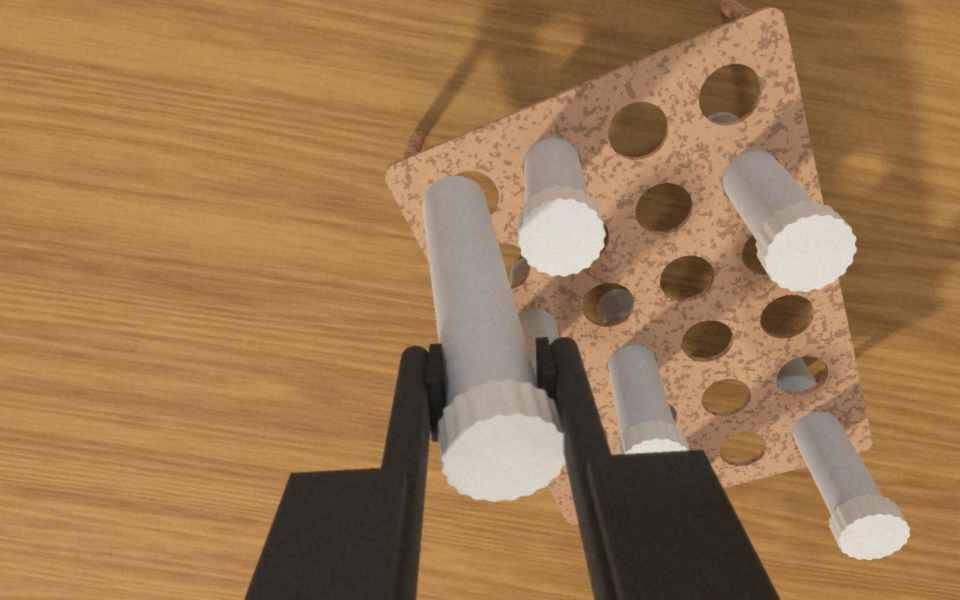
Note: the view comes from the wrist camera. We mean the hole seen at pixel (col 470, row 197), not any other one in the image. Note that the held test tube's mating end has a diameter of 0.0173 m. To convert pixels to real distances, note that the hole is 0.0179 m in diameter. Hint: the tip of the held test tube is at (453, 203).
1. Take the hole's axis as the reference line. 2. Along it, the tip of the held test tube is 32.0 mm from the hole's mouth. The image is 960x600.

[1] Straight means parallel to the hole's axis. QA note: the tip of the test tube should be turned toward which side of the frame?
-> Right
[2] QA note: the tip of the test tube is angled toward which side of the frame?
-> Left
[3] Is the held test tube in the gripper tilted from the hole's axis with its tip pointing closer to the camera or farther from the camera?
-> closer
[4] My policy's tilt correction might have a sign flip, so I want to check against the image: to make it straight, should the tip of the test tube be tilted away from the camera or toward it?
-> The tip should be tilted away from the camera.
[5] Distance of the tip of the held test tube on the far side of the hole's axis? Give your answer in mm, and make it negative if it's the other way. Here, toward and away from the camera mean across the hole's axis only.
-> -11.3
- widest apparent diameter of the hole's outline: 56 px
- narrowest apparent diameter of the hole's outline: 51 px
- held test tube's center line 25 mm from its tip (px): (463, 251)
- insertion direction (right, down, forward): [0.05, -0.52, 0.85]
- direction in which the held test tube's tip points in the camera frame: [-0.12, -0.58, 0.80]
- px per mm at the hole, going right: 3.1
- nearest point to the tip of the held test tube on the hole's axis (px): (465, 242)
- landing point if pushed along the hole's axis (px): (461, 161)
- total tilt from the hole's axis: 11°
